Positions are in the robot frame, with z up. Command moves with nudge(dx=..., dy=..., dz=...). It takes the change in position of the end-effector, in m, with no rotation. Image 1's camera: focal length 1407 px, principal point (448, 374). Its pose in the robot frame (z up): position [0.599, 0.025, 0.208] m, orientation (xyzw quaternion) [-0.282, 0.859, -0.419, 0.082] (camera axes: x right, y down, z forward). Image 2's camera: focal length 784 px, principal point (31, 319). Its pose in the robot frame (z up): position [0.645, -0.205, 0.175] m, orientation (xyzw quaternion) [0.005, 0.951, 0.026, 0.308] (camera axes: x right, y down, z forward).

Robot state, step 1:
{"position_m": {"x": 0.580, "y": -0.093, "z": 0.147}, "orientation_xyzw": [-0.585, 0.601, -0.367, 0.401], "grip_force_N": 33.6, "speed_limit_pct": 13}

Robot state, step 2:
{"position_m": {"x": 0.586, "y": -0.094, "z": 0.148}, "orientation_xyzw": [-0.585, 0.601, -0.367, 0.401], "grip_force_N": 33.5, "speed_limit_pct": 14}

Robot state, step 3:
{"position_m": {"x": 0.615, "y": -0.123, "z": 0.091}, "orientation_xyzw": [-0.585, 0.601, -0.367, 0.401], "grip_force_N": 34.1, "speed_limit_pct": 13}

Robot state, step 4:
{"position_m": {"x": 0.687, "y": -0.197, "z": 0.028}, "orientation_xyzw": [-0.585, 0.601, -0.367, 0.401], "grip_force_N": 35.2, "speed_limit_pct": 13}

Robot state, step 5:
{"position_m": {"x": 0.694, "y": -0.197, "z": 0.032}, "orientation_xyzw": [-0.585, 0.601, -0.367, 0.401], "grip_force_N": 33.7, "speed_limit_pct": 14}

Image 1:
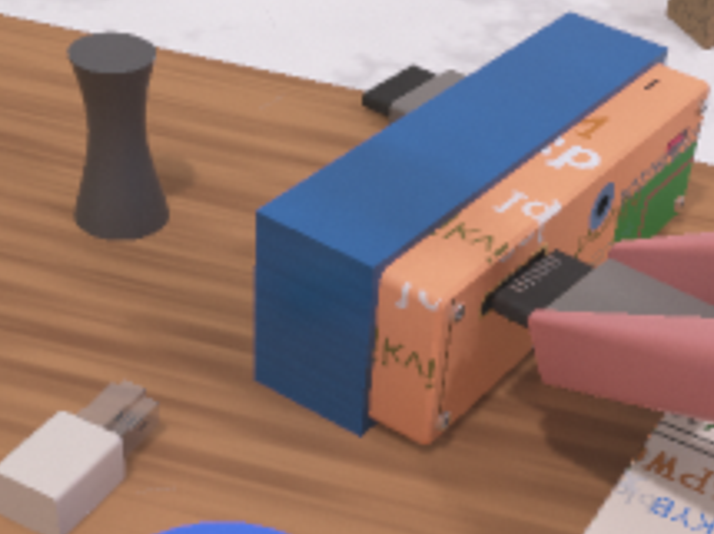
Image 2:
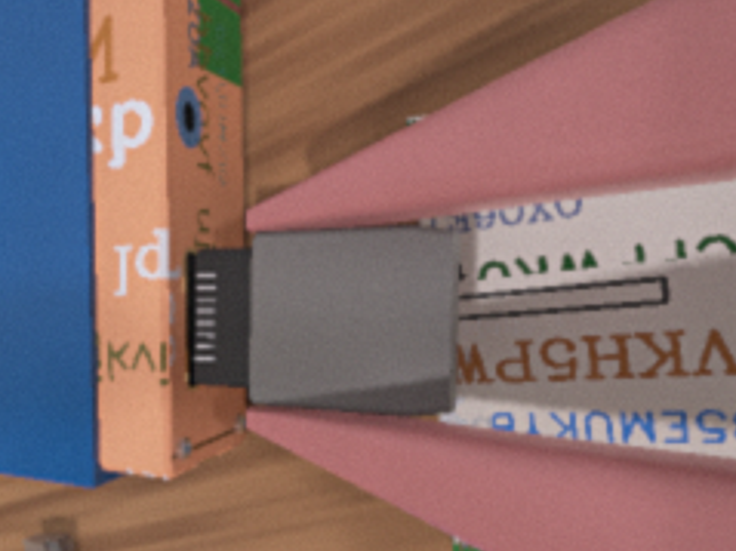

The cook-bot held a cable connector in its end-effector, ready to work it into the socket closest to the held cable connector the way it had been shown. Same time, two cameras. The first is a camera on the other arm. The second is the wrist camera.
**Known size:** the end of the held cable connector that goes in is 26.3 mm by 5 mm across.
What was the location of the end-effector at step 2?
{"x": 0.586, "y": -0.094, "z": 0.148}
